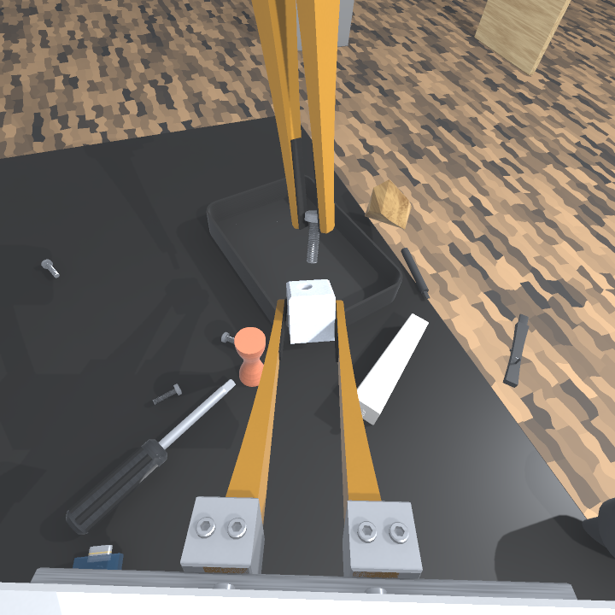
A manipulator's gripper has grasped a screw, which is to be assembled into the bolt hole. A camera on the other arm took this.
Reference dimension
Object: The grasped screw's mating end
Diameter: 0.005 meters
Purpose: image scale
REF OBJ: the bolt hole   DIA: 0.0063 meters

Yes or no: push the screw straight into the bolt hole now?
No. Tilt the screw's rear end 5° left and 3° to the near side, pivoting on its tip. Move the screw 3.6 mm left and 2.2 mm to the near side. Then guide it straight in.
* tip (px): (311, 261)
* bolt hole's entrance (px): (304, 286)
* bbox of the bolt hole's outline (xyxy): [297, 283, 311, 289]
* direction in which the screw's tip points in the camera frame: [-0.08, 0.91, 0.42]
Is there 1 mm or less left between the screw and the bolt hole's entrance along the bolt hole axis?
no
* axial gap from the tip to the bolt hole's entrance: 11.3 mm
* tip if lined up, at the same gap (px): (304, 263)
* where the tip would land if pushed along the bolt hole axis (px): (312, 284)
